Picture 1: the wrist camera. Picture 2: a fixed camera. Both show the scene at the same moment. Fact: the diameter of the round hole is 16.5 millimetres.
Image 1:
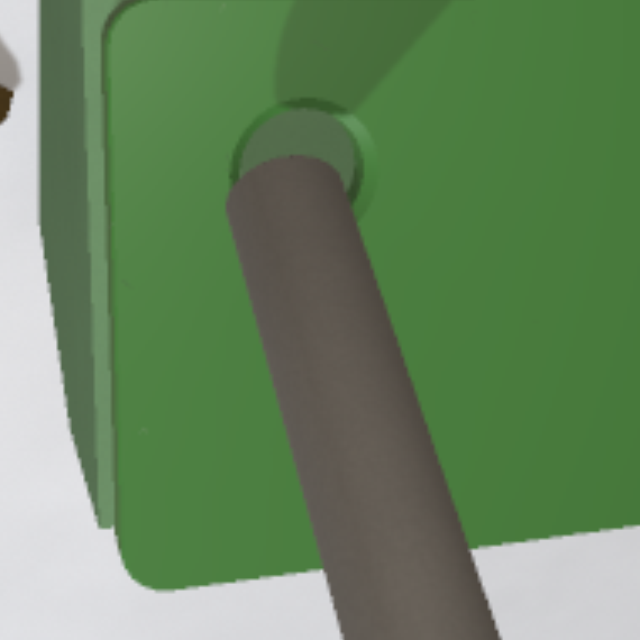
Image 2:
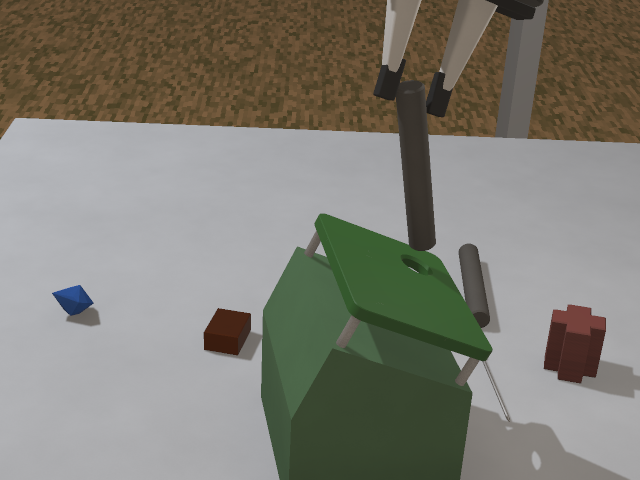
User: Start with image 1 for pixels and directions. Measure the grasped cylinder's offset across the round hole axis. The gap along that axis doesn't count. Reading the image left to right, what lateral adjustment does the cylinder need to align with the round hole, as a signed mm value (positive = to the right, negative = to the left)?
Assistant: +5 mm

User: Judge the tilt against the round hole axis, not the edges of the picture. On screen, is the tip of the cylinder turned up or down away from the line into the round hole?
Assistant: up

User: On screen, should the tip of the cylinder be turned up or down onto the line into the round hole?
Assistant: down
